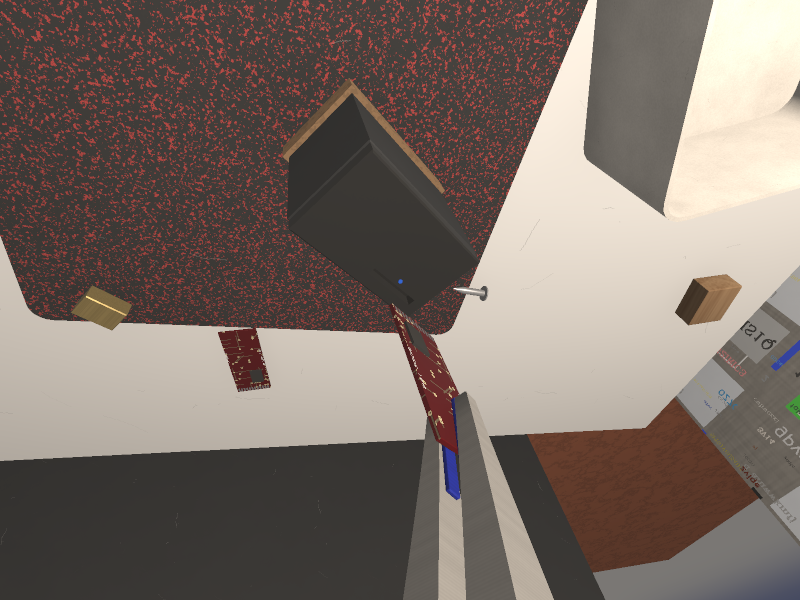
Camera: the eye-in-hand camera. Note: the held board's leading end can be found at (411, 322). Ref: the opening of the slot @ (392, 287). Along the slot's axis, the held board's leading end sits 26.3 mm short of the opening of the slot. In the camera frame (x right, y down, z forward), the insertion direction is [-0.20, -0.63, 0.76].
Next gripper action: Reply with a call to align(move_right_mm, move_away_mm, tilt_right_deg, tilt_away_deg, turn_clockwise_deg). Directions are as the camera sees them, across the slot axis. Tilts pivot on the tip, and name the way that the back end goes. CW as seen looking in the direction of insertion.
align(-3.6, 1.8, -3, 9, 0)
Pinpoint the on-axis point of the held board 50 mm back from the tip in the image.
(449, 414)
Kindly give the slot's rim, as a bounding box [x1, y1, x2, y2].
[368, 268, 414, 304]
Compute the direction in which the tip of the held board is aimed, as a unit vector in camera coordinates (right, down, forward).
[-0.21, -0.49, 0.85]
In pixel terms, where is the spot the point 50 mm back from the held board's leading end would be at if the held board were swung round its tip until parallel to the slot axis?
(446, 432)
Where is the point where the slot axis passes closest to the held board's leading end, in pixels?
(404, 327)
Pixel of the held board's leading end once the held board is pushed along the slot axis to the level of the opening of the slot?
(399, 282)
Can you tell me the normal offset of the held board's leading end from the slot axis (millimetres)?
4 mm
